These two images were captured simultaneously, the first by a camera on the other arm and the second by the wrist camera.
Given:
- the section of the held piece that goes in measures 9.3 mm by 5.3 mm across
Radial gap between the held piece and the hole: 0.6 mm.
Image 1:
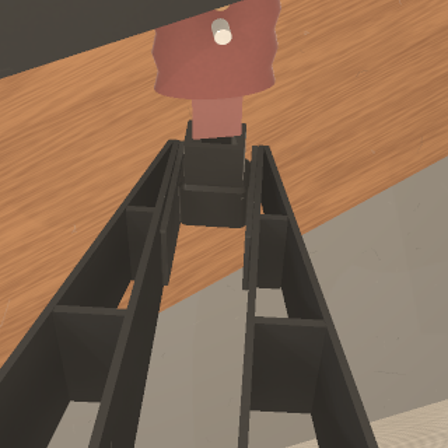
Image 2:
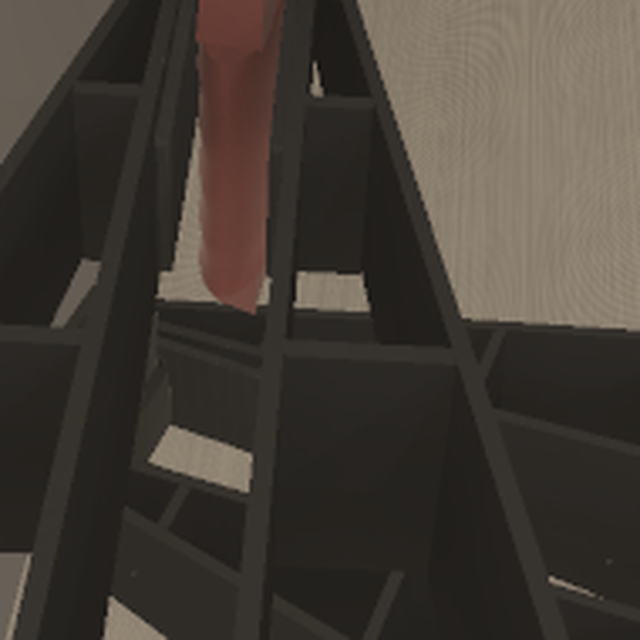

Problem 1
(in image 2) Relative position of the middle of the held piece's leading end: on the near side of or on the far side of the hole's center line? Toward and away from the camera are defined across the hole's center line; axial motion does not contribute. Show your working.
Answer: Image 2: tip at [241, 283], hole at [99, 333]
Image 1: tip at [215, 129], hole at [215, 134]
Let g be the gap along the axis, d the offset away from image 2's camera, and s the offset to the right in image 2
s ≈ 18.1 mm
In image 2 it looks 4.0 mm out along the axis: 0.62 g + 0.78 d - 0.05 s = 4.0
In image 1 it looks -0.1 mm across the axis (right is positive): 0.91 d + 0.41 s = -0.1
Solving: g = 18.3 mm, d = -8.3 mm
=> near side
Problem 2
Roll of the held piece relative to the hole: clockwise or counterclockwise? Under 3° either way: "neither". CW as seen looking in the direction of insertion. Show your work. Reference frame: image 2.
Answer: Across its tip, its midline runs from [220, 279] to [262, 286]
Matched to the hole, that would run from [222, 276] to [261, 290]
So it's rolled about 13° counterclockwise
=> counterclockwise
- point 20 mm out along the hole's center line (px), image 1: [216, 63]
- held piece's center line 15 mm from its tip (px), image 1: [215, 64]
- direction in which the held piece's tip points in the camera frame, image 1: [-0.07, 0.77, 0.63]
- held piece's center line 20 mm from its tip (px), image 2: [243, 169]
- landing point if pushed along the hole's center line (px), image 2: [240, 376]
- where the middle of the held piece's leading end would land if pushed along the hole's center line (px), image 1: [214, 195]
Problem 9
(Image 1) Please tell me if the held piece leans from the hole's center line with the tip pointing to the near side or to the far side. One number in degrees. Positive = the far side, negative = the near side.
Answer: 0
